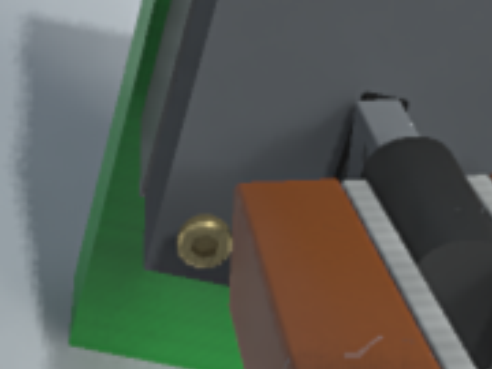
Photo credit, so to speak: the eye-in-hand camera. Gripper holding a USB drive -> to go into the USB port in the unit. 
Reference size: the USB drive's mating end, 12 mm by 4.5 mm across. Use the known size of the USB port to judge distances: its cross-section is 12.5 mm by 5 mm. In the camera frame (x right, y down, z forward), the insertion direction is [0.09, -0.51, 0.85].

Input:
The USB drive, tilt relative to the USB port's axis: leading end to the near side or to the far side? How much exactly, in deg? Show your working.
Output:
Leading end at [371, 150]
30 mm back along its center line: [454, 318]
If it were straight, that would be at [413, 311]
The difference has a component of 17.5 px to the far side
At about 9.48 px/mm, that's 17.5 / 9.48 = 1.8 mm
Its tail end leans asin(1.8 / 30) = 3° that way, so its leading end points to the near side
Answer: 3° to the near side
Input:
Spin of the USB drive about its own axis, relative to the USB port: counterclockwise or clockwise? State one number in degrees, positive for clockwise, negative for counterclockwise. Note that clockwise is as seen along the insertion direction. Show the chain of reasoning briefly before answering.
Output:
Across its leading end, its midline runs from [349, 151] to [392, 150]
Matched to the USB port, that would run from [350, 147] to [391, 153]
So it's rolled about 12° counterclockwise
Answer: -12
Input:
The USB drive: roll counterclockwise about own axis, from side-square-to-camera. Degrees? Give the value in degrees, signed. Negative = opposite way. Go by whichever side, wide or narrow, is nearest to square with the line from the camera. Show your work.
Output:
Across its leading end, its midline runs from [349, 151] to [392, 150]
Square to the camera, that would run from [350, 160] to [391, 141]
So it's rolled about 28° clockwise
Answer: -28
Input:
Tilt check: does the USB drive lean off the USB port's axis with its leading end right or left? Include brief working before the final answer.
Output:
Leading end at [371, 150]
30 mm back along its center line: [454, 318]
If it were straight, that would be at [413, 311]
The difference has a component of 37.9 px right
At about 11.94 px/mm, that's 37.9 / 11.94 = 3.2 mm
Its tail end leans asin(3.2 / 30) = 6° that way, so its leading end points left
Answer: Left
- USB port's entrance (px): [368, 148]
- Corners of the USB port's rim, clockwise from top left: [362, 90], [410, 100], [373, 204], [327, 194]
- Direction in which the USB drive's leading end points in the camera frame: [-0.03, -0.53, 0.85]
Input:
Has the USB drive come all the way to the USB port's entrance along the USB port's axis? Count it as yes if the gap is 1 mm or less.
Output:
Yes
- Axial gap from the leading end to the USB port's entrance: 0.5 mm
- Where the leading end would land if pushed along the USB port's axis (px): [370, 148]
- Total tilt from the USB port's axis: 7°
